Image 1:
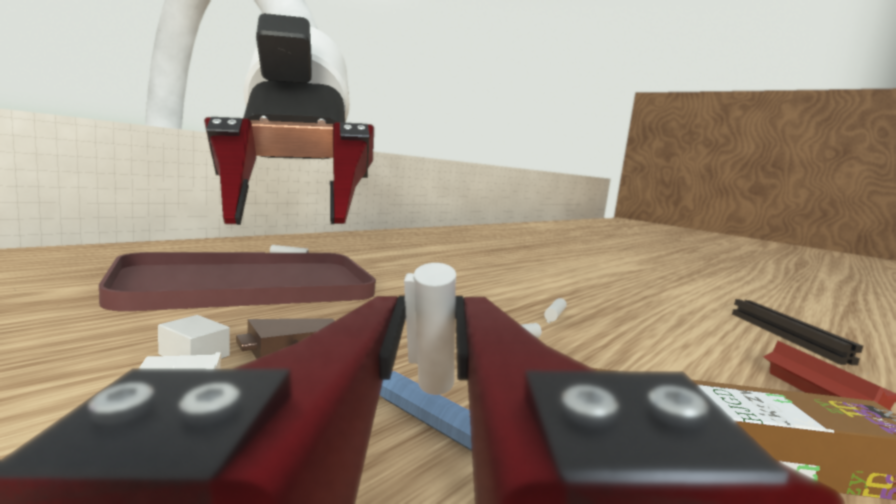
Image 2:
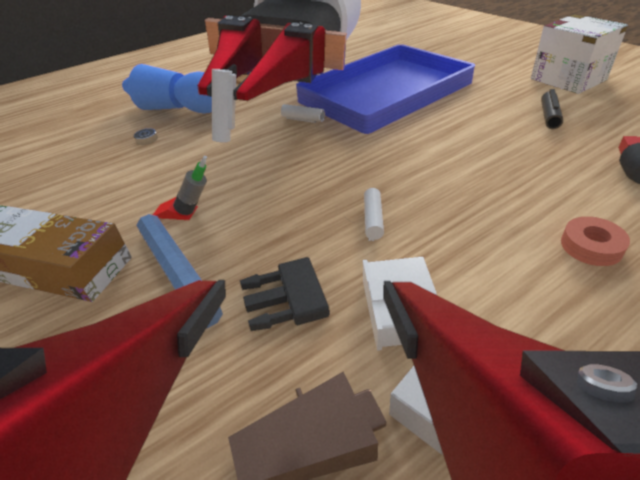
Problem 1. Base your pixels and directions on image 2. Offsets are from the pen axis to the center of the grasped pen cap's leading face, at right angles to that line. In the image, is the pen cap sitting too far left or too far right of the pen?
Right

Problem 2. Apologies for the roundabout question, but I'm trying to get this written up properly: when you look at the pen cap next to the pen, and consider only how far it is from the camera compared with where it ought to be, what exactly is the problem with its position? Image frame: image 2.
It's too far from the camera

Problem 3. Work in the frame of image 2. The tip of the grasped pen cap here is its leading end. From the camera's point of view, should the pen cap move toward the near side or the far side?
Toward the near side.

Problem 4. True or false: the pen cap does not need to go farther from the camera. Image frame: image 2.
True

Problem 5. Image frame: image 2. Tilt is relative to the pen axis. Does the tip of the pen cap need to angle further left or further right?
Further left

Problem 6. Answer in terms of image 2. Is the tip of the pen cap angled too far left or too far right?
Too far right

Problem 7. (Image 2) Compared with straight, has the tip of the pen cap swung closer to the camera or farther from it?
closer
